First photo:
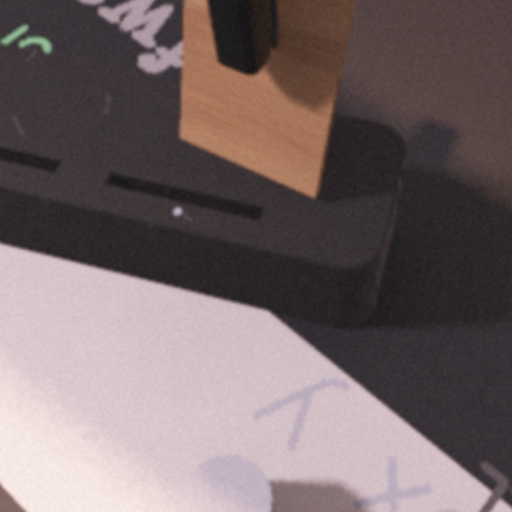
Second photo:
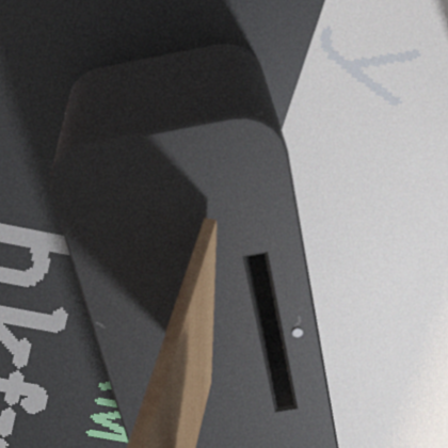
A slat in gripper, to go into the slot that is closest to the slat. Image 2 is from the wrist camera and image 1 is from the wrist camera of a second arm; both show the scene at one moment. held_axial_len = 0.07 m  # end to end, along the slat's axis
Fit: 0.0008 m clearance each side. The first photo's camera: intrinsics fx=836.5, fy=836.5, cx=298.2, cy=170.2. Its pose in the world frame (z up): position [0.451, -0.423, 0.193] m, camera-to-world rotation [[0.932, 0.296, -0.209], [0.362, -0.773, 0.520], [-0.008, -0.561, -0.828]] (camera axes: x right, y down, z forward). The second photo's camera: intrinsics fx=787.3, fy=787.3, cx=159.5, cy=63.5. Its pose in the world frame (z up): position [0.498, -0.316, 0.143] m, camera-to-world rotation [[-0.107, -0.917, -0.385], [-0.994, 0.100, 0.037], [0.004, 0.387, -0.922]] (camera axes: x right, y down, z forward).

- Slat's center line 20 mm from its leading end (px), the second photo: (187, 375)
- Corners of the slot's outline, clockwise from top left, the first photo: (113, 171), (264, 206), (260, 219), (107, 183)
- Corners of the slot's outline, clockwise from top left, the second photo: (245, 257), (265, 254), (294, 407), (277, 409)
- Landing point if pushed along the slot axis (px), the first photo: (248, 171)
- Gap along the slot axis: 2.8 mm
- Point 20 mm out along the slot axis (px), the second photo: (286, 413)
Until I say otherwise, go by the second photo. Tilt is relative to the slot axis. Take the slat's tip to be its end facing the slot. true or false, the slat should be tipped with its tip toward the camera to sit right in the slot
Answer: true
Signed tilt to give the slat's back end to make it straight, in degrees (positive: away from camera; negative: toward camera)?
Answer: +3°
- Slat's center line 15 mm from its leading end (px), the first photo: (252, 120)
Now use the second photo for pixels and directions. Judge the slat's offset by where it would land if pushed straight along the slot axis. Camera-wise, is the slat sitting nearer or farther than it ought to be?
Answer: nearer
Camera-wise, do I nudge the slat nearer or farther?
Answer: farther
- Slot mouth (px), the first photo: (185, 194)
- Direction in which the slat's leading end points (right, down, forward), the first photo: [-0.12, 0.71, 0.69]
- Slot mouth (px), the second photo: (271, 336)
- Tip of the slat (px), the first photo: (248, 165)
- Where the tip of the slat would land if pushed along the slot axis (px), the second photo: (207, 293)
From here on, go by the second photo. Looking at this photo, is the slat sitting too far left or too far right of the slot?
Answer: It's sitting too far left.
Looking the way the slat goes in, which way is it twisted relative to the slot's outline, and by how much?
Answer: Clockwise, 12°
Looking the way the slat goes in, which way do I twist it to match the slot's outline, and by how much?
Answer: Counterclockwise, 12°
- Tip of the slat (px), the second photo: (208, 303)
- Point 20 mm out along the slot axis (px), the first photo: (174, 148)
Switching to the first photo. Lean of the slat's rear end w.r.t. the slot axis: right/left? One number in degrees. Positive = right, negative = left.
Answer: 9
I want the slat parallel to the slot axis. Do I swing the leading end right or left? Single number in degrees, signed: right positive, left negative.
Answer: 9
